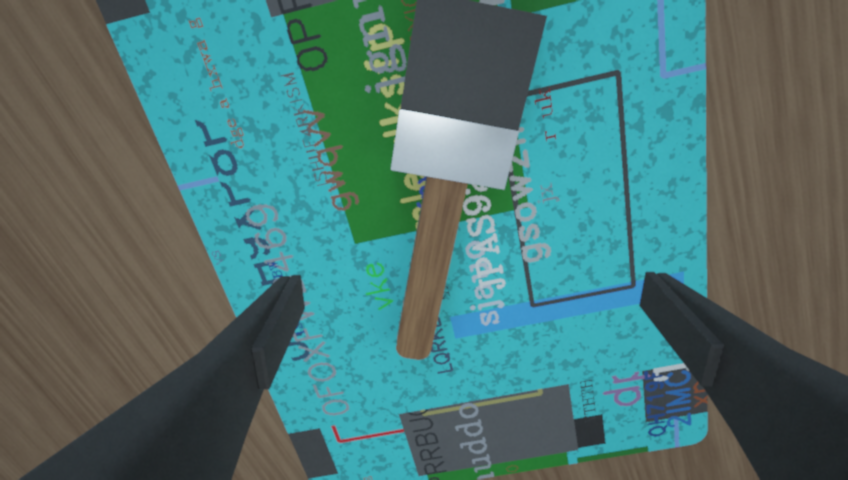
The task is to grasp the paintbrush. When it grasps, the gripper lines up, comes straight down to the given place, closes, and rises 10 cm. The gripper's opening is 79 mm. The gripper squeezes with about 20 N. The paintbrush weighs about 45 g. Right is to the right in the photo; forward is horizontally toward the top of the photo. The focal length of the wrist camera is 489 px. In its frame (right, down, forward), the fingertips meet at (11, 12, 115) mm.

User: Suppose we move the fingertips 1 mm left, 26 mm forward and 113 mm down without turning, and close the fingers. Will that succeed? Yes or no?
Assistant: Yes
